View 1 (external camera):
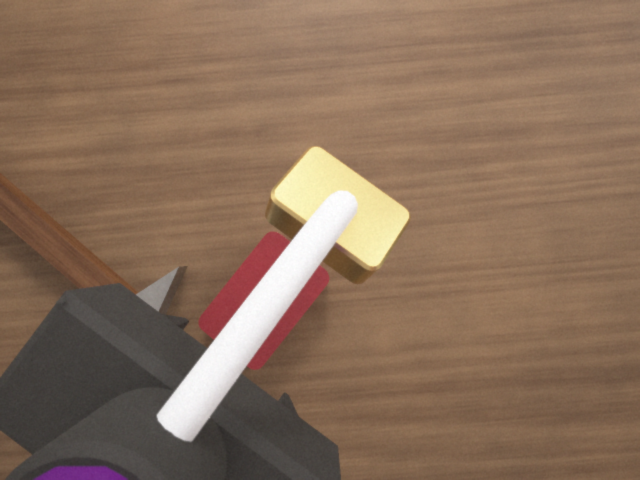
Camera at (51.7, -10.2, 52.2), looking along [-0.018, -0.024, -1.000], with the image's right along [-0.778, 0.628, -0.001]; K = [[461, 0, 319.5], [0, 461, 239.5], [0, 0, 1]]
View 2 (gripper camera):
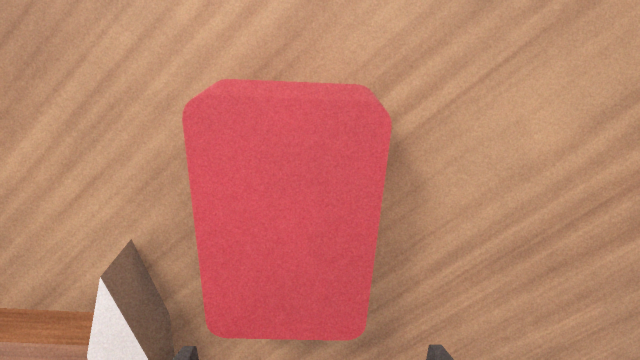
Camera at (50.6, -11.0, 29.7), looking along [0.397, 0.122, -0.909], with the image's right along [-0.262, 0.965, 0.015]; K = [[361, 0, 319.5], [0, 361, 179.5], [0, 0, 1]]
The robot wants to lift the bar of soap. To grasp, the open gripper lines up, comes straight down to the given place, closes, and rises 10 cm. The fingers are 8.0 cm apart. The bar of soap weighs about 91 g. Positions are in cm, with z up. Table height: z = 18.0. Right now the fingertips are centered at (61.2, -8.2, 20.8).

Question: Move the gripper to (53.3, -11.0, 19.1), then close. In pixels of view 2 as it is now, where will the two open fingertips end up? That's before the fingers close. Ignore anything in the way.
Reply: (153, 109) and (424, 111)

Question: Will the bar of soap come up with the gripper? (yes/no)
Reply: yes

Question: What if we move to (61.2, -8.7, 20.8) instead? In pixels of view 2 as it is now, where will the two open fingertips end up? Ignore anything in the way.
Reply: (183, 355) and (412, 354)

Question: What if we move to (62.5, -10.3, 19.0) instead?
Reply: (153, 334) and (352, 333)

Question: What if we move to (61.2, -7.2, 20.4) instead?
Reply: (230, 353) and (449, 352)

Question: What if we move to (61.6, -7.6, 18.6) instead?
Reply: (226, 322) and (420, 321)
